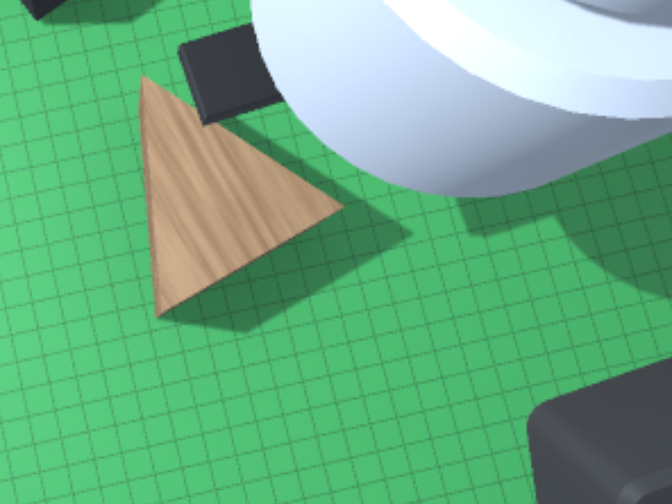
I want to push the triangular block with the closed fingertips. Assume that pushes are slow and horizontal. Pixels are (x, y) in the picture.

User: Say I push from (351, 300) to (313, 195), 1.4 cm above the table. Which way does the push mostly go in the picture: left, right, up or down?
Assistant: up

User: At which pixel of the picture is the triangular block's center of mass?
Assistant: (209, 206)

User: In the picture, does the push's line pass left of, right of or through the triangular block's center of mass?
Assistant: Right of it

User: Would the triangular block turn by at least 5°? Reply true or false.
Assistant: true
